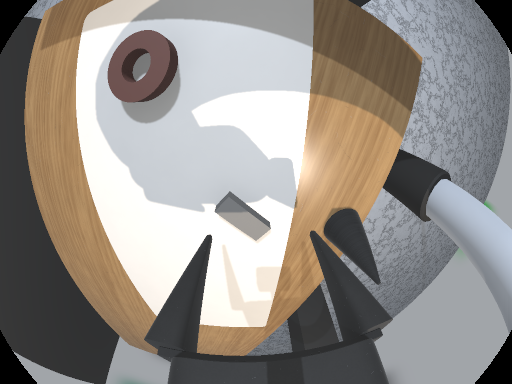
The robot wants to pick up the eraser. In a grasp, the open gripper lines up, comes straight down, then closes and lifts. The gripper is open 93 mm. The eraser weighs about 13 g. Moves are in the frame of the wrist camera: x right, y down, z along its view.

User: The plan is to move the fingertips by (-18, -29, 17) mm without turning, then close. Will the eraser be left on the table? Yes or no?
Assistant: Yes

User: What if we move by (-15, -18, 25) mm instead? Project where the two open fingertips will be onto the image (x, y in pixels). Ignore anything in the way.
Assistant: (203, 214) and (290, 211)

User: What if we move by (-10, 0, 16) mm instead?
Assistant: (206, 232) and (296, 229)

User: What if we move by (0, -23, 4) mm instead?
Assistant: (212, 211) and (309, 208)
